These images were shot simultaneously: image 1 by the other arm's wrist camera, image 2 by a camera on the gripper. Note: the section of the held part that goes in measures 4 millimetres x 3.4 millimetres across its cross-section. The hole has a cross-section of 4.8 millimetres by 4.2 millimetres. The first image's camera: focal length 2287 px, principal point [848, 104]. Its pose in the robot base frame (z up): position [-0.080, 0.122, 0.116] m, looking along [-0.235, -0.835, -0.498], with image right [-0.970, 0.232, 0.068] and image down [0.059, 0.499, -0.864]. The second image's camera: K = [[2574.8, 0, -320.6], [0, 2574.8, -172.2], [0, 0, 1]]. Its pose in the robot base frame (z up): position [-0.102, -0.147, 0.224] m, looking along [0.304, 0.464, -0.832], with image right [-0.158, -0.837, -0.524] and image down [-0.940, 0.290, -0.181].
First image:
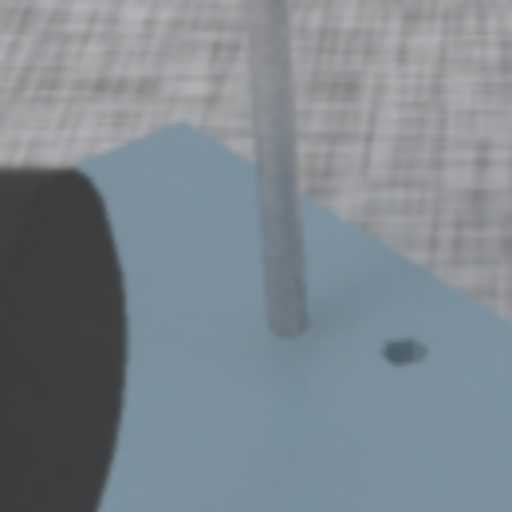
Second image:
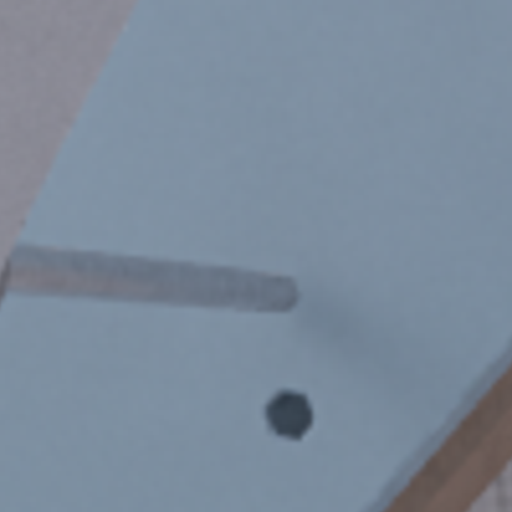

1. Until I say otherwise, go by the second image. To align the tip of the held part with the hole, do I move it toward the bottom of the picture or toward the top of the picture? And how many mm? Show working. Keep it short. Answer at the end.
Tip at [281, 293], hole at [289, 415]
Gap along the axis ≈ 1.7 mm
Pushed straight in, it lands at [287, 293]
Its miss has a component of 121.3 px toward the top of the picture
Scale that way ≈ 10.65 px/mm
Offset = 121.3 / 10.65 = 11.4 mm
Answer: 11.4 mm down

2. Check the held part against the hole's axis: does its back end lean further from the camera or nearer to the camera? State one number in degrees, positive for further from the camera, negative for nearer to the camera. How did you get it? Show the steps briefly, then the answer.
Tip at [281, 293]
50 mm back along its center line: [73, 274]
If it were straight, that would be at [73, 274]
The difference has a component of 0.0 px further from the camera
At about 11.71 px/mm, that's 0.0 / 11.71 = 0.0 mm
Its back end leans asin(0.0 / 50) = 0° that way
Answer: 0

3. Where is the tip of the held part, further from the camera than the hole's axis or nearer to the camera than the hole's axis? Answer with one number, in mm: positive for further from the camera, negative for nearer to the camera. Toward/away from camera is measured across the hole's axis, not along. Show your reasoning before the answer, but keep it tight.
The second image: tip at [281, 293], hole at [289, 415]
The first image: tip at [288, 329], hole at [405, 349]
Let g be the gap along the axis, d the offset away from the second image's camera, and s the offset downward in the second image
s ≈ -11.4 mm
In the second image it looks -0.1 mm out along the axis: 0.32 g + 0.95 d + 0.07 s = -0.1
In the first image it looks 2.5 mm out along the axis: 0.81 g - 0.58 d - 0.1 s = 2.5
Solving: g = 1.8 mm, d = 0.1 mm
Answer: 0.1

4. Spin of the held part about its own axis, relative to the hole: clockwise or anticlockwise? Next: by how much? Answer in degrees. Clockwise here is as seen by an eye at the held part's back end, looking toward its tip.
Can't tell exactly from this view: somewhere between 24° clockwise and 6° anticlockwise. A closer look or another angle would help.
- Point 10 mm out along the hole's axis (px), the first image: [402, 265]
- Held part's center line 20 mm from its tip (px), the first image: [276, 156]
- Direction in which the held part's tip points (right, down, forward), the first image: [-0.07, 0.86, 0.50]
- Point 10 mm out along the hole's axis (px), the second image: [253, 416]
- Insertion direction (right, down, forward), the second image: [0.52, 0.18, 0.83]
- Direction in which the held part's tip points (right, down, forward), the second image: [0.52, 0.18, 0.83]
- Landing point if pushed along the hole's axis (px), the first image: [289, 343]
